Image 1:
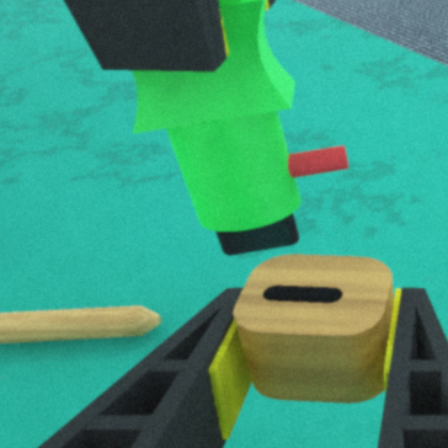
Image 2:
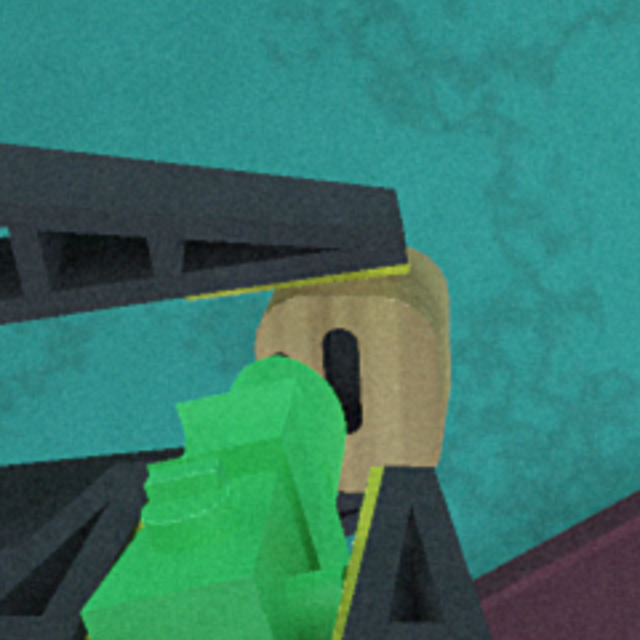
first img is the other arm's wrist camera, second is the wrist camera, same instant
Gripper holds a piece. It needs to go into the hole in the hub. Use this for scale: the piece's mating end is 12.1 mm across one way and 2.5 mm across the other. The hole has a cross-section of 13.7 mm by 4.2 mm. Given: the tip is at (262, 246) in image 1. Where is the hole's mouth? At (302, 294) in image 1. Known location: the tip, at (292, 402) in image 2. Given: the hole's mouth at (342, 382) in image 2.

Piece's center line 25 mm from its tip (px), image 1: (213, 91)
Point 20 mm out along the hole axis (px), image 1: (283, 193)
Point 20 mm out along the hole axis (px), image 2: (317, 468)
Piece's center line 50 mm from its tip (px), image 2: (228, 638)
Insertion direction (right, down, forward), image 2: [0.01, -0.47, 0.88]
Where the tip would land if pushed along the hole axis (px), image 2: (309, 352)
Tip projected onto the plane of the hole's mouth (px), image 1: (275, 306)
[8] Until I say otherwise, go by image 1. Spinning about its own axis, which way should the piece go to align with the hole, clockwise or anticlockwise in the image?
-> It should go clockwise.
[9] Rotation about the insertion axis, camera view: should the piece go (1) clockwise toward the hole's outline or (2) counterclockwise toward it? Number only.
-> 1
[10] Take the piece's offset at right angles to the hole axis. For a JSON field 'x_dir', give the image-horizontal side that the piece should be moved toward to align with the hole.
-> right
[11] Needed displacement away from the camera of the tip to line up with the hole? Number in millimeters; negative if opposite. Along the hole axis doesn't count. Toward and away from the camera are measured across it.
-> 1.9
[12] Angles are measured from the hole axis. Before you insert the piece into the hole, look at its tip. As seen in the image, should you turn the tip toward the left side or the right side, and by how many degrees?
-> The left side, 4 degrees
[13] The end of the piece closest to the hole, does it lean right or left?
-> It leans right.
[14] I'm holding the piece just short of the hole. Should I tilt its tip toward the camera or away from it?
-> Away from the camera.
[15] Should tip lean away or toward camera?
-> away
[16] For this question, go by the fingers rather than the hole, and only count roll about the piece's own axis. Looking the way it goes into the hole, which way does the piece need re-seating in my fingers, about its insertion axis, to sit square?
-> Clockwise
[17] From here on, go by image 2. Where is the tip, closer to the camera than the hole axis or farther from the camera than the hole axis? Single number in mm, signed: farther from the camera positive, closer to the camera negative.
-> -2.4
